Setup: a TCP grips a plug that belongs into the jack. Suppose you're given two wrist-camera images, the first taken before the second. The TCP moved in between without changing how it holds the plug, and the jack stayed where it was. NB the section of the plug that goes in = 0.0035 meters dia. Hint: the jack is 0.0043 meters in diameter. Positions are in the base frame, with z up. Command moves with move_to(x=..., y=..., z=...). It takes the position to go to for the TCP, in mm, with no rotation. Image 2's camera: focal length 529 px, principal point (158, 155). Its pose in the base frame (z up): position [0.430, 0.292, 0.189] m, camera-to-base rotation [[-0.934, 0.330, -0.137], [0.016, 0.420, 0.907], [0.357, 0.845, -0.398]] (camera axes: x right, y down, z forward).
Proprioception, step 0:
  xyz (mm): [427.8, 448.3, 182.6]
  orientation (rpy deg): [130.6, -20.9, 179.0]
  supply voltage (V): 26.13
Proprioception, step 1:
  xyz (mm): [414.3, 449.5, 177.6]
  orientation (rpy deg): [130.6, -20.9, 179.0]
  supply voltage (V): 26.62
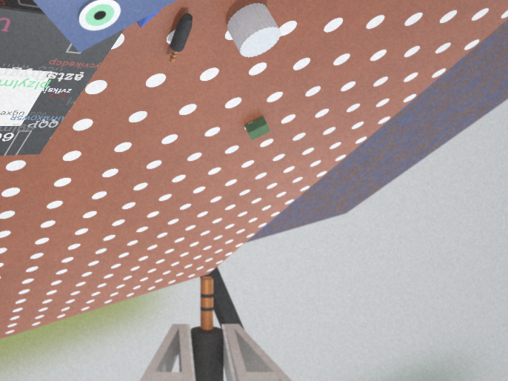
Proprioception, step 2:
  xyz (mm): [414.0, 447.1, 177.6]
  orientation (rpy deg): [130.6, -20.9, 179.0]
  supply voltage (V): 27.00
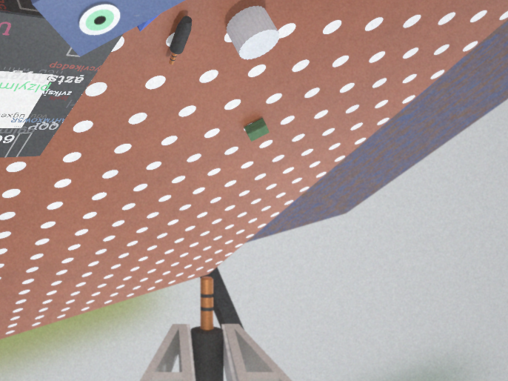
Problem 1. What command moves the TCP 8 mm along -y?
move_to(x=414.0, y=439.1, z=177.6)
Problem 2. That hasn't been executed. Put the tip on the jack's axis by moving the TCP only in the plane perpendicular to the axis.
move_to(x=414.2, y=443.5, z=177.6)
